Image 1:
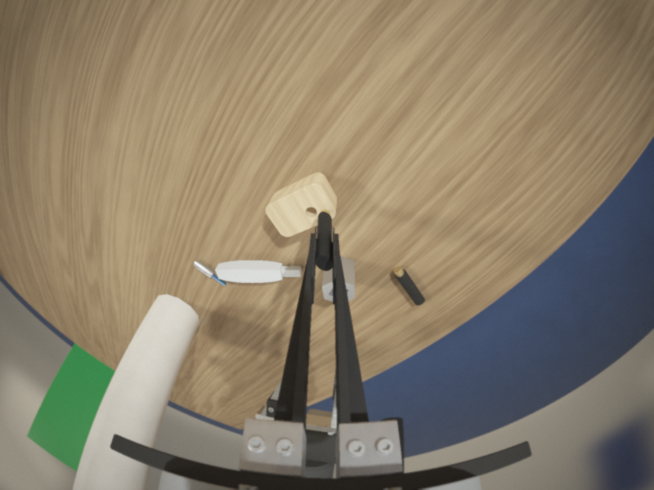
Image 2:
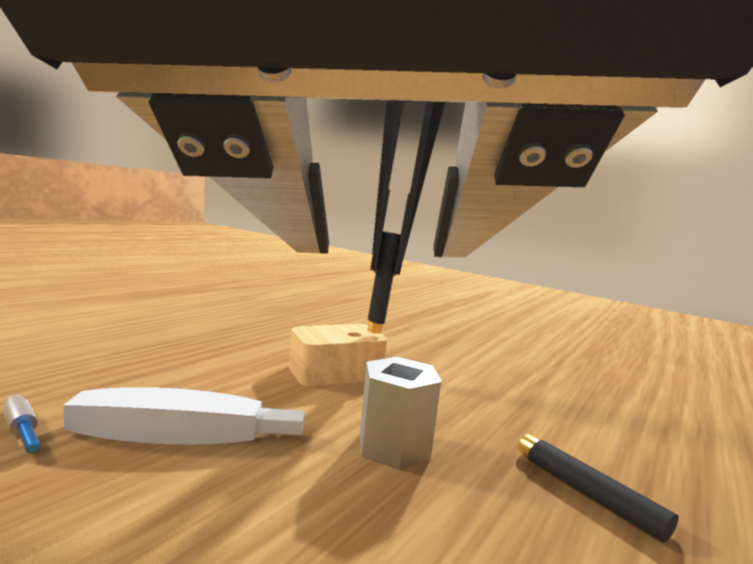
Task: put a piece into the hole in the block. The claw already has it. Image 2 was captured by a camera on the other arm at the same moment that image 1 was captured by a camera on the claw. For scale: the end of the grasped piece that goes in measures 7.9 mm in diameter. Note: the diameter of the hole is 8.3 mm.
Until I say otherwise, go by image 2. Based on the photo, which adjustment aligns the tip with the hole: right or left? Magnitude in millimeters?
left, 10 mm
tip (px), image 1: x=325, y=214
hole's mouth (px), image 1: x=311, y=212
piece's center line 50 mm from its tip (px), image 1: x=324, y=260
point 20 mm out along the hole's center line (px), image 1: x=307, y=227
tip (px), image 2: x=374, y=331
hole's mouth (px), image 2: x=355, y=334
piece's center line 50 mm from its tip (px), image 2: x=391, y=238
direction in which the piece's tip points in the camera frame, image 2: [-0.17, 0.97, 0.18]
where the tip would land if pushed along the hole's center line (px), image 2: x=373, y=336
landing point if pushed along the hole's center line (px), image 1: x=325, y=212
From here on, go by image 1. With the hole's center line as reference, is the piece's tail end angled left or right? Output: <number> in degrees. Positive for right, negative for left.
4
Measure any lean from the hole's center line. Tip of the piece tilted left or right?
Left
